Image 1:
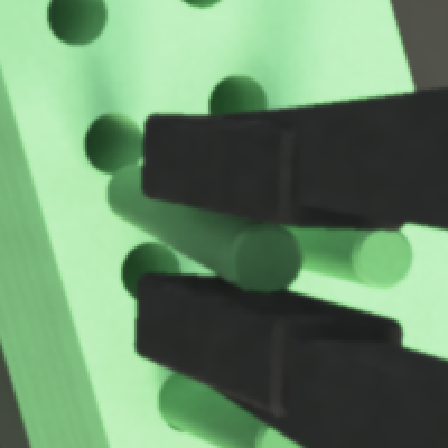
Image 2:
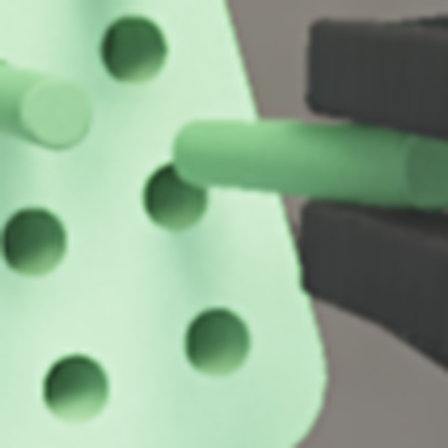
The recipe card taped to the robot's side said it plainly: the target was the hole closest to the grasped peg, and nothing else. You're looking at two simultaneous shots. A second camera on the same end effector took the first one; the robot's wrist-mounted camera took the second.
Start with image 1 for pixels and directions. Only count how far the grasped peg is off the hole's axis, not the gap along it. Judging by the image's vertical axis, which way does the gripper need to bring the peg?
Up

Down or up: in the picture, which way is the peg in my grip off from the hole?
down

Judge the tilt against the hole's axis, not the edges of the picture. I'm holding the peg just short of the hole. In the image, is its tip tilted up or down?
Up

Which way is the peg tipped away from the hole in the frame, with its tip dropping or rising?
rising

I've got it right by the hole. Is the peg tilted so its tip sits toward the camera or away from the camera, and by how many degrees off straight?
Tip away from the camera, 6.5°

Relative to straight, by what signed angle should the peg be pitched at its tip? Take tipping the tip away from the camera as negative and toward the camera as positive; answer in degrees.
+6.5°
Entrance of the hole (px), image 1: (114, 144)
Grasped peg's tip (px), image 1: (134, 192)
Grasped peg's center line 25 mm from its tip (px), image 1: (242, 247)
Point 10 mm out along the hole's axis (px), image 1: (164, 151)
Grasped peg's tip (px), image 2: (199, 152)
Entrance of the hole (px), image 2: (175, 196)
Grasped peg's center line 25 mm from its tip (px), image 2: (391, 166)
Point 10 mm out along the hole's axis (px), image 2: (225, 214)
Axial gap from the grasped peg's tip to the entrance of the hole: 4.5 mm
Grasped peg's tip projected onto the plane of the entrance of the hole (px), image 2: (177, 146)
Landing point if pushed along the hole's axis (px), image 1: (112, 188)
